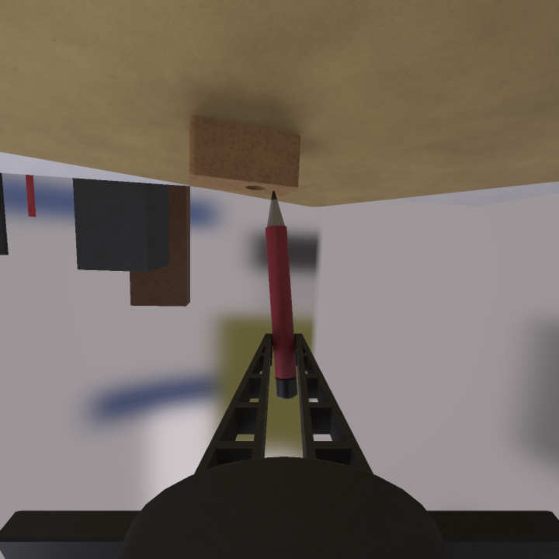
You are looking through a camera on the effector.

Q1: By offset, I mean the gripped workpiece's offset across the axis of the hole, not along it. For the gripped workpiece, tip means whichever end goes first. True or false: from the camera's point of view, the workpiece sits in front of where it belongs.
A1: True

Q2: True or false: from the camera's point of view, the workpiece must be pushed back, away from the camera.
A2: True

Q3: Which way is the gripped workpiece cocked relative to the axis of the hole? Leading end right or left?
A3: left

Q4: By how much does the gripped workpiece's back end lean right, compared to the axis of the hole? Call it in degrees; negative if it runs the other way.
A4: 6

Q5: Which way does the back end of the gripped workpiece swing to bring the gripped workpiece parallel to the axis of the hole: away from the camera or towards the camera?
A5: away

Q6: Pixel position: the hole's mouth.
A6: [255, 188]

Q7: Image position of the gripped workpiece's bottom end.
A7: [273, 191]

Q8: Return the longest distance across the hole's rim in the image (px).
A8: 20

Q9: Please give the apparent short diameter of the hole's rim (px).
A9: 4

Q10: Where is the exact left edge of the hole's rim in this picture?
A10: [245, 187]

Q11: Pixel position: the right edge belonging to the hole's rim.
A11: [265, 188]

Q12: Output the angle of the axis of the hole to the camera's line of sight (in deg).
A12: 79

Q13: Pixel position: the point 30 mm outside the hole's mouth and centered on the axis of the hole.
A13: [254, 235]

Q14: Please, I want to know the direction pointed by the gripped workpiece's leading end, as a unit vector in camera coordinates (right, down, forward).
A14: [-0.07, -1.00, 0.00]

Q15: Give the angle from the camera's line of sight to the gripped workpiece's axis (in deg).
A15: 72

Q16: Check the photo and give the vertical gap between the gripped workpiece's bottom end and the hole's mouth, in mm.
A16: 6

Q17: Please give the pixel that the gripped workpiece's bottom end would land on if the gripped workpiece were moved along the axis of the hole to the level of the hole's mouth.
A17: [274, 179]

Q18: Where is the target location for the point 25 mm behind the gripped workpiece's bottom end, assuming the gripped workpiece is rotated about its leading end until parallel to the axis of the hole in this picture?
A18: [271, 237]
